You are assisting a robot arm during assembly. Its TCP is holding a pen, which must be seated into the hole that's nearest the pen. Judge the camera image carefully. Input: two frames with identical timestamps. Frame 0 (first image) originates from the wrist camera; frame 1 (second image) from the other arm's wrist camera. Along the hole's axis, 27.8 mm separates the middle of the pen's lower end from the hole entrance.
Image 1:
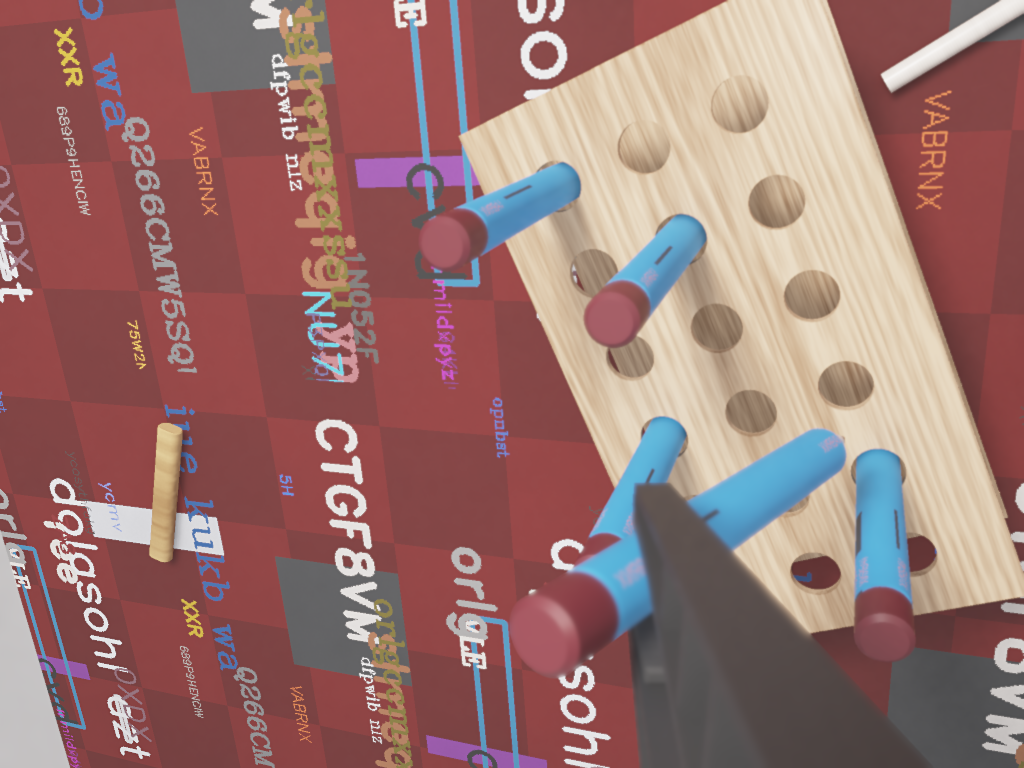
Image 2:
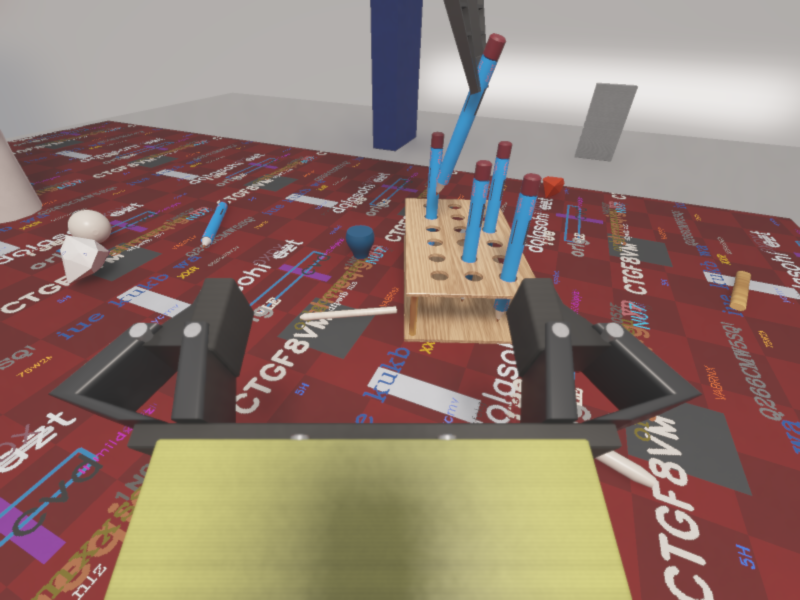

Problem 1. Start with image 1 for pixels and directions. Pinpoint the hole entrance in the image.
(845, 386)
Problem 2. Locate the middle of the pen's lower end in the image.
(842, 438)
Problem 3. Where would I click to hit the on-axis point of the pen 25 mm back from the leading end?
(798, 468)
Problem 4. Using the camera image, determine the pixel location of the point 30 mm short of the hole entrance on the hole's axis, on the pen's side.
(843, 437)
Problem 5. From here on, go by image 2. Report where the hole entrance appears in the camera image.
(432, 228)
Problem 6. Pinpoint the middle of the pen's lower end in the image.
(436, 195)
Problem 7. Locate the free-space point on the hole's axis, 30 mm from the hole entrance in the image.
(436, 192)
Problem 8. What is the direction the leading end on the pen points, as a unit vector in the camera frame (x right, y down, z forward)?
[-0.23, 0.59, 0.77]
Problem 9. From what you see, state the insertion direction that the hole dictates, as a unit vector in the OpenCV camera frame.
[-0.01, 0.79, 0.61]
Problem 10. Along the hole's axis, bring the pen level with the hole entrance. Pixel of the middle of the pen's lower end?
(433, 228)
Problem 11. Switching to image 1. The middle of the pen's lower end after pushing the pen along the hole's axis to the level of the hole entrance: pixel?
(844, 390)
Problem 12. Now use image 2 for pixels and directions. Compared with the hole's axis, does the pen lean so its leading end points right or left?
left
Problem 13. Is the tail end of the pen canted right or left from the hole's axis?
right
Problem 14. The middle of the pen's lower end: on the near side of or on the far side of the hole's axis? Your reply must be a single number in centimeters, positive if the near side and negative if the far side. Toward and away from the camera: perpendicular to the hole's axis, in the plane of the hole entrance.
-0.1
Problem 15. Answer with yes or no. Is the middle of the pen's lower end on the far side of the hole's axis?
yes
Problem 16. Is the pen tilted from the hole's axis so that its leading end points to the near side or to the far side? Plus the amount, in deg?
far side, 13°
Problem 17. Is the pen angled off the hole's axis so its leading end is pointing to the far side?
yes
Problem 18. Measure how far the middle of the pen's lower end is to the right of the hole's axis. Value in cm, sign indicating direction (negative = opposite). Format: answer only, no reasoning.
0.0
